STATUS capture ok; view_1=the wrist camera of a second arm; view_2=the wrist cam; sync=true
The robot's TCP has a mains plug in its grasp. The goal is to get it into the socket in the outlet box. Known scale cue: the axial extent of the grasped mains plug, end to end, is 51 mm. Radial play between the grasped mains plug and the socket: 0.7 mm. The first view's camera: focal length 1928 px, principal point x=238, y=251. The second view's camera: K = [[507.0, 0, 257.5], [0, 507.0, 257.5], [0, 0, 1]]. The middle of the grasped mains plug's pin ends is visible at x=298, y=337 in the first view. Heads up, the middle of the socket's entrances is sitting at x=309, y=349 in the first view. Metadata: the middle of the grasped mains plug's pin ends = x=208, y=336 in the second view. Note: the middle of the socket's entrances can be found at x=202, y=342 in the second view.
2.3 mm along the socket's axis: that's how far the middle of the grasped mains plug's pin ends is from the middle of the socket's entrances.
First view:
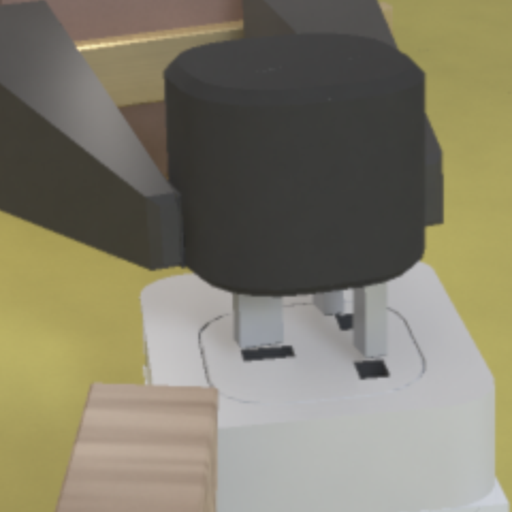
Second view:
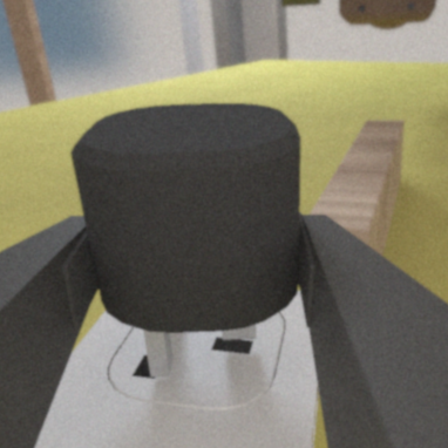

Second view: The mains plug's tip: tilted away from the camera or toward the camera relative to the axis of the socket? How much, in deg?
away, 0.7 deg

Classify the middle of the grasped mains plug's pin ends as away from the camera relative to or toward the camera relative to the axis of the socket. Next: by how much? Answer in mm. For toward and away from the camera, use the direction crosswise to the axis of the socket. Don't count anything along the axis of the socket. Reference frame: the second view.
toward, 1 mm

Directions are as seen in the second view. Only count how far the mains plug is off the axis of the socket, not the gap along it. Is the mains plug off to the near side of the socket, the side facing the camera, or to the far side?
near

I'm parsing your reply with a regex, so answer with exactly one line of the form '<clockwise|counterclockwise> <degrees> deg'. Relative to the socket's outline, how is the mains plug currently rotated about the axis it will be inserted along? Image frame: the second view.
counterclockwise 11.2 deg
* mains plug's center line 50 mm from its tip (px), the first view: x=293, y=65
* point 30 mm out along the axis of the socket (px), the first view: x=301, y=191
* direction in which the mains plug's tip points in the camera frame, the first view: [0.03, 0.94, 0.33]
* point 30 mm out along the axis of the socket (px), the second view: x=196, y=229
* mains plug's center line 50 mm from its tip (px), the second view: x=189, y=128
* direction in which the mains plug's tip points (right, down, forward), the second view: [0.03, 0.88, 0.48]
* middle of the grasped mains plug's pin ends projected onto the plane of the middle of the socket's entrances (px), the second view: x=208, y=344
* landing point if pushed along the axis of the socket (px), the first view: x=299, y=349
